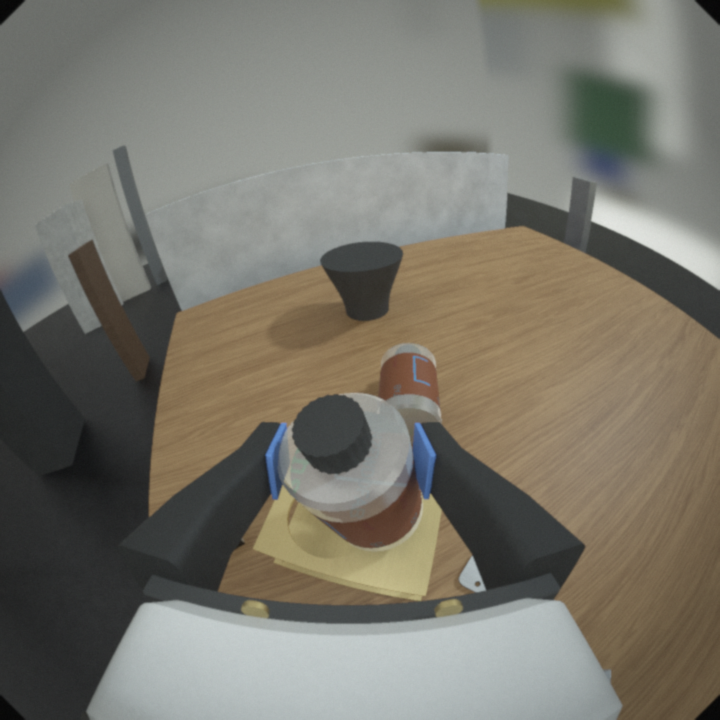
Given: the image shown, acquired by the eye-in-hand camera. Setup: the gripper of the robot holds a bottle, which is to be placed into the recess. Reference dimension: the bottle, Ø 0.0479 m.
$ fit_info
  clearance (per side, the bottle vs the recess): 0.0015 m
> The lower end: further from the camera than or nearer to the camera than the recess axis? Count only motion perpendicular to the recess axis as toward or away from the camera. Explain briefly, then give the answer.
Lower end at (377, 508), recess at (330, 516)
Gap along the axis ≈ 10.3 mm
Pushed straight in, it lands at (378, 515)
Its miss has a component of 14.5 px nearer to the camera
Scale that way ≈ 1.61 px/mm
Offset = 14.5 / 1.61 = 9.0 mm
Answer: nearer
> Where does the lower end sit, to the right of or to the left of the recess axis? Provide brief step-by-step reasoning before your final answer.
Lower end at (377, 508), recess at (330, 516)
Gap along the axis ≈ 10.3 mm
Pushed straight in, it lands at (378, 515)
Its miss has a component of 45.7 px to the right
Scale that way ≈ 1.79 px/mm
Offset = 45.7 / 1.79 = 25.5 mm
Answer: right
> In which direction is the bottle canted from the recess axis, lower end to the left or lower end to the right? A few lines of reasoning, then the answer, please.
Lower end at (377, 508)
50 mm back along its center line: (353, 468)
If it were straight, that would be at (370, 462)
The difference has a component of 18.0 px to the left
At about 2.55 px/mm, that's 18.0 / 2.55 = 7.1 mm
Its top leans asin(7.1 / 50) = 8° that way, so its lower end points to the right
Answer: right
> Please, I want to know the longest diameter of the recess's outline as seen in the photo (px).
89 px
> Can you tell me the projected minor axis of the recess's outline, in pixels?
79 px
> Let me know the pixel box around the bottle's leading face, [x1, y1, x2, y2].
[337, 472, 419, 548]
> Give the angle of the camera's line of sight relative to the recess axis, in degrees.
23°
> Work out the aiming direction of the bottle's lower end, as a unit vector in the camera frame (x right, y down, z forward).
[0.24, 0.71, 0.66]
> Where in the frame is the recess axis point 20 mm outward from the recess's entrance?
(323, 502)
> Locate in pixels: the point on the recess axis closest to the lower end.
(326, 509)
